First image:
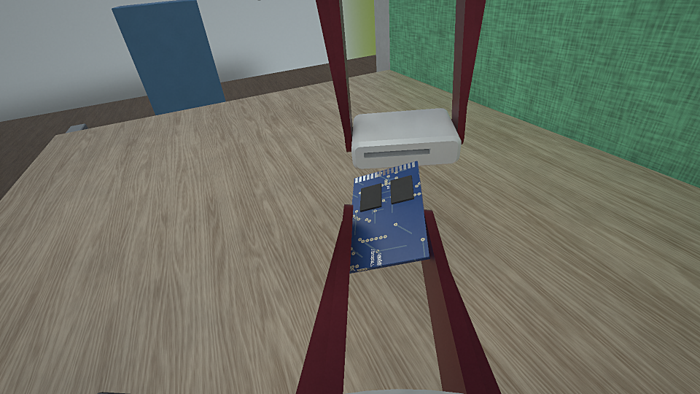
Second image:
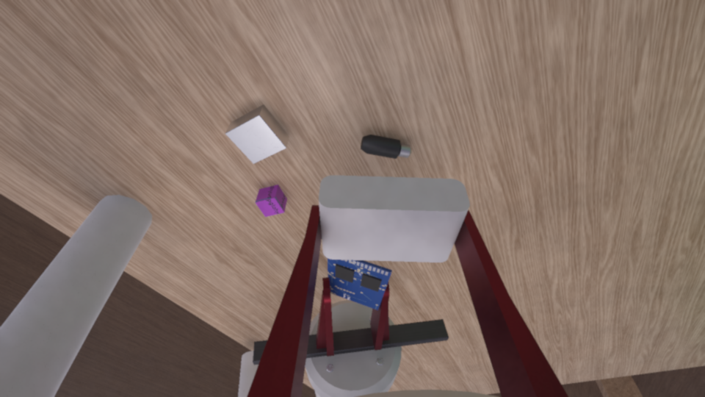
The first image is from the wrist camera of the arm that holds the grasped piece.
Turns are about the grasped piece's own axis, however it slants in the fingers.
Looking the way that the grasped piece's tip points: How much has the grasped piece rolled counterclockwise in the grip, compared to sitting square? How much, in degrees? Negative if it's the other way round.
26

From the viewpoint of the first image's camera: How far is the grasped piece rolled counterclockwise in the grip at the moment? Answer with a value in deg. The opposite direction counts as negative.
26

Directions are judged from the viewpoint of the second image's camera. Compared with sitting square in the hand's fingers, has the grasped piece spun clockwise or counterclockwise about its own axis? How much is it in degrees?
26 degrees clockwise

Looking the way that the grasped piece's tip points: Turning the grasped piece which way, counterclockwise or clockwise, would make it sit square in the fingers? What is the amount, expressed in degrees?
26 degrees clockwise
